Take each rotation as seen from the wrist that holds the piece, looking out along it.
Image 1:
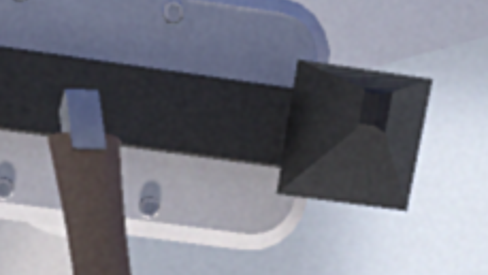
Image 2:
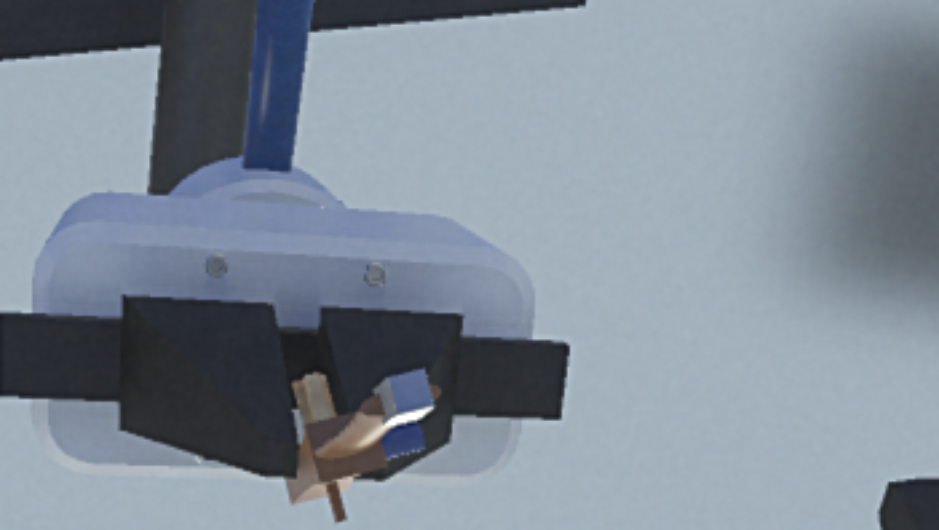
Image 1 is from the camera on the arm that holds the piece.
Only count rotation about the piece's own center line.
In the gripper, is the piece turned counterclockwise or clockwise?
clockwise
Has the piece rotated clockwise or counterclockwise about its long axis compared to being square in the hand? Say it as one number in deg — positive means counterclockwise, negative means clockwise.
-16
